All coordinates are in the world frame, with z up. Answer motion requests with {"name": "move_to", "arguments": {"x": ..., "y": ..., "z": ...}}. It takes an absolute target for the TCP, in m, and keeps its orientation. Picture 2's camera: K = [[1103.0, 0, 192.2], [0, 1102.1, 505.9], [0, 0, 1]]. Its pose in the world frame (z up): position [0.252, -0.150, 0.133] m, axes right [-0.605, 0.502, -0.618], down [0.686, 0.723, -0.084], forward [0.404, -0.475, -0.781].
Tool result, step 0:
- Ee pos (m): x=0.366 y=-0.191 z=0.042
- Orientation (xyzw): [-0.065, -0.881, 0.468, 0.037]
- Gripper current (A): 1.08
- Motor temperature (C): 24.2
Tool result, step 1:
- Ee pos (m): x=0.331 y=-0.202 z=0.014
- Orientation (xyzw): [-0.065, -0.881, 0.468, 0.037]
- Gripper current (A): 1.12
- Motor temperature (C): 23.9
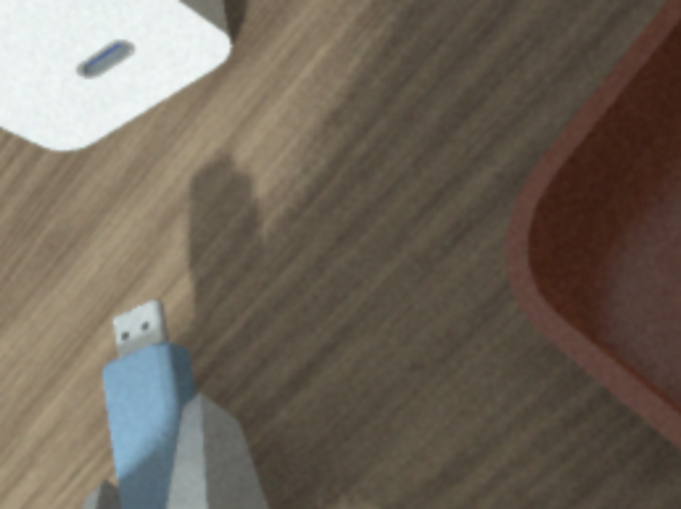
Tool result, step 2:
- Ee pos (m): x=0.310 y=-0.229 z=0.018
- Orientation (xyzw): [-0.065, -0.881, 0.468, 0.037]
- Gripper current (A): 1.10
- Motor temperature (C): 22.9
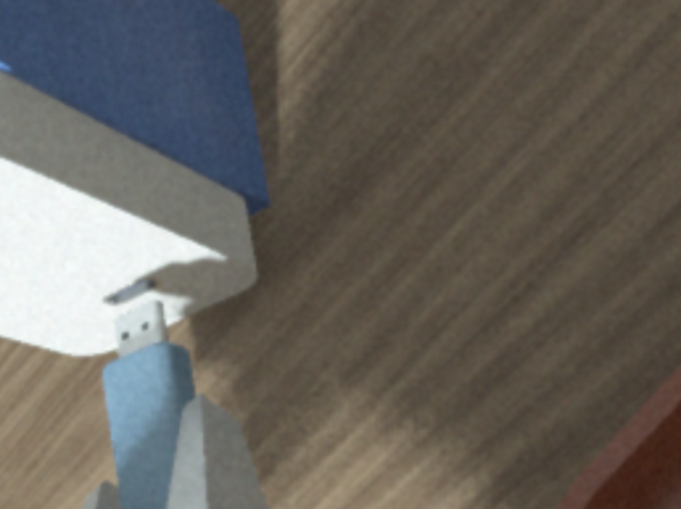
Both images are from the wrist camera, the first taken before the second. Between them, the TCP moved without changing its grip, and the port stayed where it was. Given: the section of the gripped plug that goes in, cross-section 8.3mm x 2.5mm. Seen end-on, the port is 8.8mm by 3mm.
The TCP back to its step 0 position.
{"name": "move_to", "arguments": {"x": 0.366, "y": -0.191, "z": 0.042}}

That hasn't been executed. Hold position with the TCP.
{"name": "move_to", "arguments": {"x": 0.310, "y": -0.229, "z": 0.018}}
